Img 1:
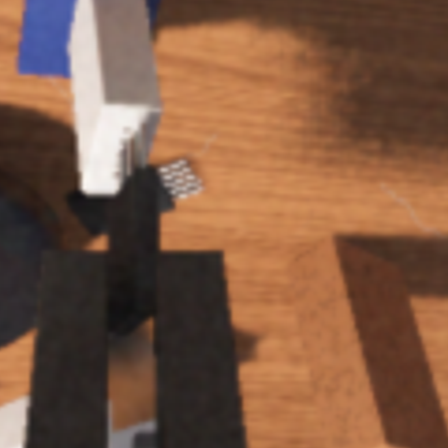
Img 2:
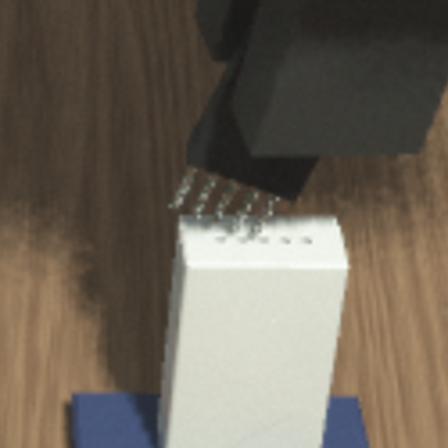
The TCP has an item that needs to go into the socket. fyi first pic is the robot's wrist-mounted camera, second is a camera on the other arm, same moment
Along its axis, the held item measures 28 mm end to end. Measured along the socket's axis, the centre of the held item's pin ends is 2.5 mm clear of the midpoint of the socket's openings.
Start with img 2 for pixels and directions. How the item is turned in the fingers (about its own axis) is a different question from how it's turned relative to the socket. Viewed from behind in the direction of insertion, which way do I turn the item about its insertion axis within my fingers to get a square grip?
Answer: Anticlockwise
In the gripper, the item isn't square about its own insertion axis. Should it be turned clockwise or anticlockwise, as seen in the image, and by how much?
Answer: anticlockwise, 17.3°
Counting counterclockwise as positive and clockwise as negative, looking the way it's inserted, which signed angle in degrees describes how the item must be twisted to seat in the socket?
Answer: 6.2°
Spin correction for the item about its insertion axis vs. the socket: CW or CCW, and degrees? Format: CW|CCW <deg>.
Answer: CCW 6.2
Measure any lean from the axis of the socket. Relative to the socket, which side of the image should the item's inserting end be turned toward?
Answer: Right
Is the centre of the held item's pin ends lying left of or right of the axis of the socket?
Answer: Left
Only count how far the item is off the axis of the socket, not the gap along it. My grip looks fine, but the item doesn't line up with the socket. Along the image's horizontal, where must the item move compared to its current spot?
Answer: To the right of it.
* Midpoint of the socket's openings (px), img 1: (121, 153)
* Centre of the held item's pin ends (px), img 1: (131, 138)
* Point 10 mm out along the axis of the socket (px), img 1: (127, 204)
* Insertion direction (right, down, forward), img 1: [-0.09, -0.85, 0.52]
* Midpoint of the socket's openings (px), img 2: (263, 238)
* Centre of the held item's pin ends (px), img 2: (214, 220)
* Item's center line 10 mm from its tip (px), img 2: (248, 158)
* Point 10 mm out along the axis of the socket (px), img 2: (271, 171)
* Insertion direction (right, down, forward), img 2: [-0.06, 0.88, 0.47]
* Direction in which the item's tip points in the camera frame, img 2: [-0.36, 0.81, 0.45]
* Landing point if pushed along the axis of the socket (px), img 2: (212, 237)
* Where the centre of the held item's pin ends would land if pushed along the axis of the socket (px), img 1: (129, 126)
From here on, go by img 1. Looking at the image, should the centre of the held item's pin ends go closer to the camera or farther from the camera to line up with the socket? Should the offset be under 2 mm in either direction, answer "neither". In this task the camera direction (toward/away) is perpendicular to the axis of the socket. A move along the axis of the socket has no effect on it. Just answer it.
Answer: Farther
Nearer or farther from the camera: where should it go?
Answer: farther
